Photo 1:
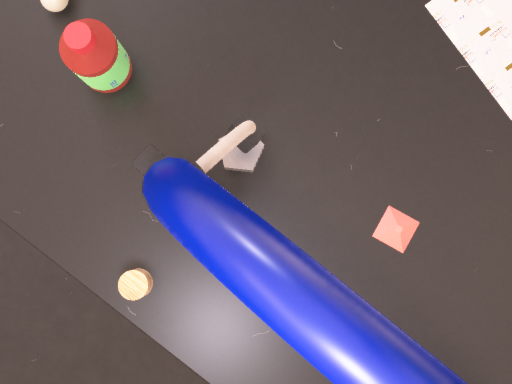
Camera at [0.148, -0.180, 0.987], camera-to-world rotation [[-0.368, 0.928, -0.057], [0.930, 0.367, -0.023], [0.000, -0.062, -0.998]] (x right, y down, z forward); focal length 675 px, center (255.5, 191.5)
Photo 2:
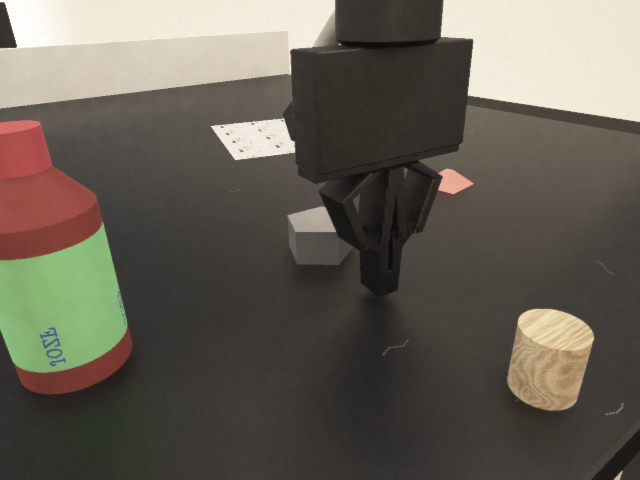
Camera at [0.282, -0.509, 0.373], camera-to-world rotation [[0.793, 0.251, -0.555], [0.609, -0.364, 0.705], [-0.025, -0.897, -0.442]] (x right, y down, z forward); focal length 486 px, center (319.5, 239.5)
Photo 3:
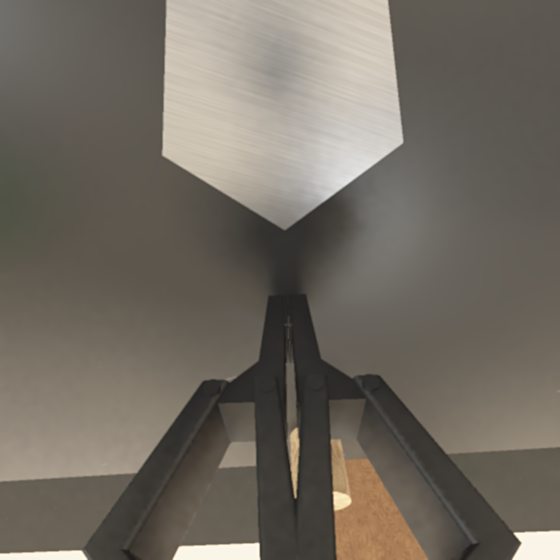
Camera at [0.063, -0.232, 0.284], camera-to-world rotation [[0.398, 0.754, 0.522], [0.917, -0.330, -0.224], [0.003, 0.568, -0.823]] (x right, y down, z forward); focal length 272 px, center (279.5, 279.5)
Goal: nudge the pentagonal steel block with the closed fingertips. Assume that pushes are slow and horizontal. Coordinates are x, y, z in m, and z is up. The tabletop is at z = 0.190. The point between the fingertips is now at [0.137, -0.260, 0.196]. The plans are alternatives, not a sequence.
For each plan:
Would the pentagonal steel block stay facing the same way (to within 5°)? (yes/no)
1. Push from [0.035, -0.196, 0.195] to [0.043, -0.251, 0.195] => no
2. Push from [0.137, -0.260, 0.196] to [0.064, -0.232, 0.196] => yes
